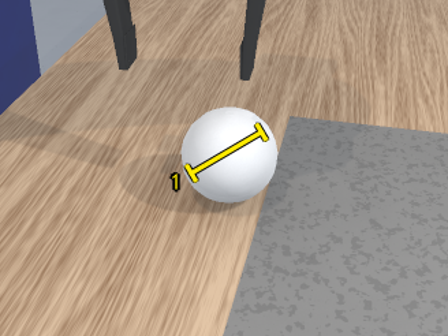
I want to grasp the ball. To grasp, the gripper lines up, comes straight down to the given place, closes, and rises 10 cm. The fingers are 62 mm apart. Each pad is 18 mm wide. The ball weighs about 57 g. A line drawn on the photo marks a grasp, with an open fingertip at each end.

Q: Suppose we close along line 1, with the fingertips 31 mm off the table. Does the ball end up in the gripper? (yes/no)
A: yes
